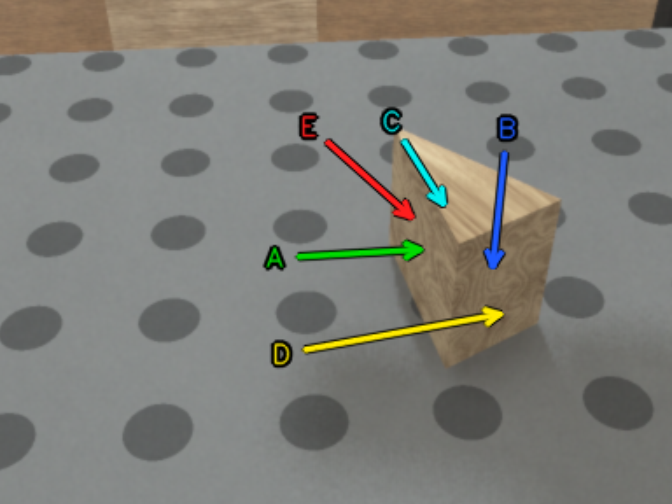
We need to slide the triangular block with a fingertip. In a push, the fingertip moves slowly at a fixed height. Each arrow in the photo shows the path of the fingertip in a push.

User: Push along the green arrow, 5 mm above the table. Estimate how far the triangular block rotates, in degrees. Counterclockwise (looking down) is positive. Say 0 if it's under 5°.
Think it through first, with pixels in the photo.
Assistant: The push goes from (299, 256) to (419, 249).
In the photo, it goes mostly right.
The center of mass is at (461, 250). Projected to the push's height, it's at (456, 295).
The push's line passes above the center of mass.
Pushing right, above the center of mass, turns it clockwise.
Answer: -49
